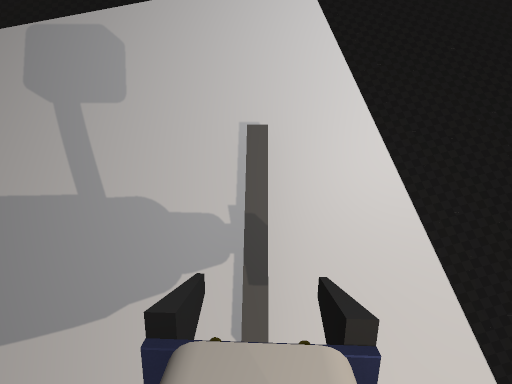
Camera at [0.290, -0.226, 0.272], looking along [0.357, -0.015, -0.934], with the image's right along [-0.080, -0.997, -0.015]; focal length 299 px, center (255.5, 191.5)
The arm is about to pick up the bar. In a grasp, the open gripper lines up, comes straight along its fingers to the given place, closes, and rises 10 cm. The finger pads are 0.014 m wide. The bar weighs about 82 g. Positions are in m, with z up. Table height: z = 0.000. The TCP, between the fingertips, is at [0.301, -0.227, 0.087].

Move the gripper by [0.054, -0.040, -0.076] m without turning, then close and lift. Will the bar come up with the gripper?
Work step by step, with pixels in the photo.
Open fingertips: [262, 222] and [337, 224]
Their height above the table: 0.011 m
Way in: a finger hits the bar at [257, 237].
Answer: No
